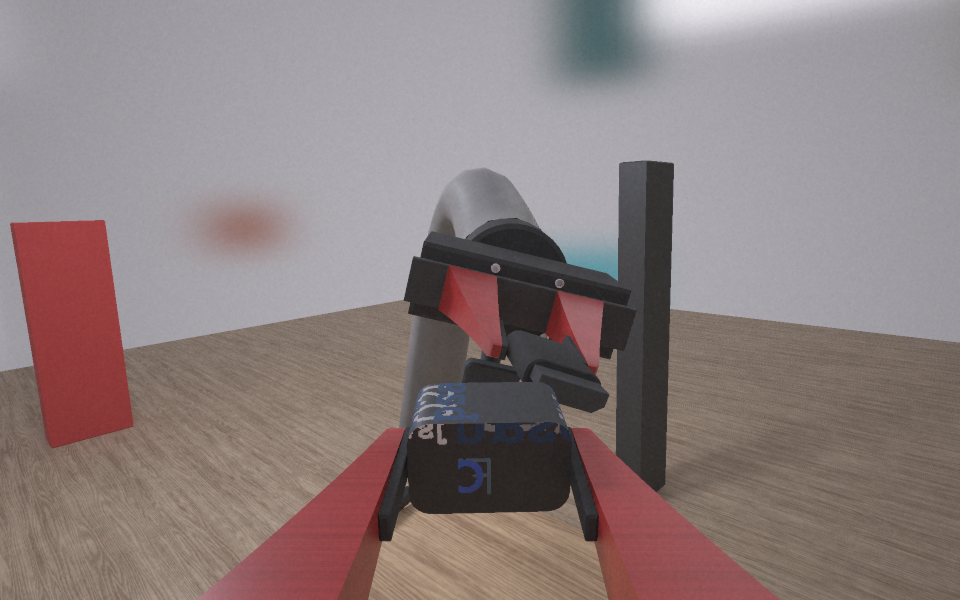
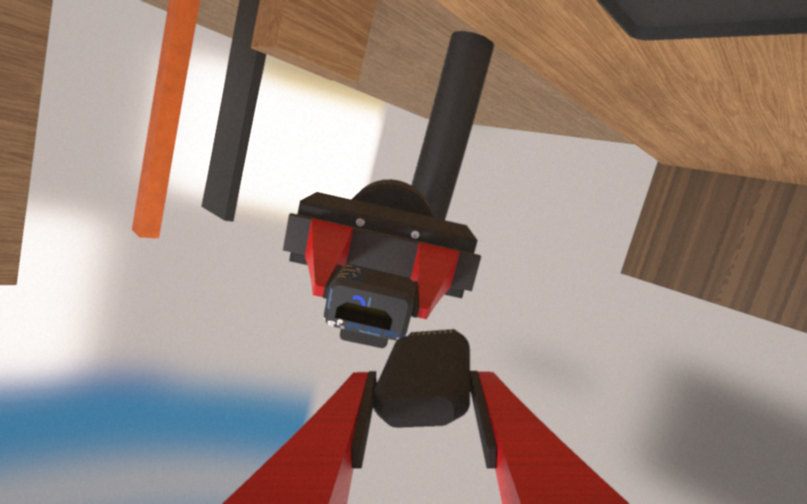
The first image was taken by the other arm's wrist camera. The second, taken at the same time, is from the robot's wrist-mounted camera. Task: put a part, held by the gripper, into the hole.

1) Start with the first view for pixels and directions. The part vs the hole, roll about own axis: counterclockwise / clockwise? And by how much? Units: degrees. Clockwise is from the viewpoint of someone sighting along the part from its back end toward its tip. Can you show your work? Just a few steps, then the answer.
Across its tip, its midline runs from (567, 406) to (576, 384)
Matched to the hole, that would run from (571, 407) to (572, 384)
So it's rolled about 20° counterclockwise
Final answer: Counterclockwise, 20°
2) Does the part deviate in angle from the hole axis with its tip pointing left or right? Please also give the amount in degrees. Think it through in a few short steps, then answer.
Tip at (572, 395)
30 mm back along its center line: (546, 363)
If it were straight, that would be at (555, 360)
The difference has a component of 10.0 px left
At about 2.85 px/mm, that's 10.0 / 2.85 = 3.5 mm
Its back end leans asin(3.5 / 30) = 7° that way, so its tip points right
Final answer: Right, 7°
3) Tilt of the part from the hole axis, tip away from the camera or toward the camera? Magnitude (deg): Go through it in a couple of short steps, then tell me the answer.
Tip at (572, 395)
30 mm back along its center line: (546, 363)
If it were straight, that would be at (555, 360)
The difference has a component of 0.3 px away from the camera
At about 2.67 px/mm, that's 0.3 / 2.67 = 0.1 mm
Its back end leans asin(0.1 / 30) = 0° that way
Final answer: 0°
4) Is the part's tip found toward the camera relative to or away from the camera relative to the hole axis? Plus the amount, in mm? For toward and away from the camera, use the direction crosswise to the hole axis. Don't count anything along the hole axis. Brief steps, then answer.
Tip at (572, 395), hole at (482, 411)
Gap along the axis ≈ 18.7 mm
Pushed straight in, it lands at (585, 425)
Its miss has a component of 39.9 px away from the camera
Scale that way ≈ 3.52 px/mm
Offset = 39.9 / 3.52 = 11.3 mm
Final answer: Away, 11.3 mm
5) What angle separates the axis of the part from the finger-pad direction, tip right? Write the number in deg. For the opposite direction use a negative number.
6
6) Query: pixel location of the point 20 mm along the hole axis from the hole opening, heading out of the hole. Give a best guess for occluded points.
(480, 380)
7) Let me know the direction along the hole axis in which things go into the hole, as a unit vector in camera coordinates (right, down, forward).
[0.04, 0.23, -0.97]
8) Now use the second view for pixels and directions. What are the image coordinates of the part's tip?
(433, 339)
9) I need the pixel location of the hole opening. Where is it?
(364, 315)
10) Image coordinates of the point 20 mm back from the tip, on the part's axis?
(428, 362)
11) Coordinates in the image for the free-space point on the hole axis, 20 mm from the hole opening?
(356, 336)
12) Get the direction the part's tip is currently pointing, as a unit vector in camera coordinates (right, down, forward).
[0.13, -0.16, 0.98]
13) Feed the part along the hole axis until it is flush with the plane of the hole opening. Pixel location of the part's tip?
(432, 320)
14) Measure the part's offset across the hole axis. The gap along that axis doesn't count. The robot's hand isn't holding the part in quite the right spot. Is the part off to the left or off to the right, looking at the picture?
It's off to the right.
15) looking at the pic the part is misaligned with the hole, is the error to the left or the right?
to the right
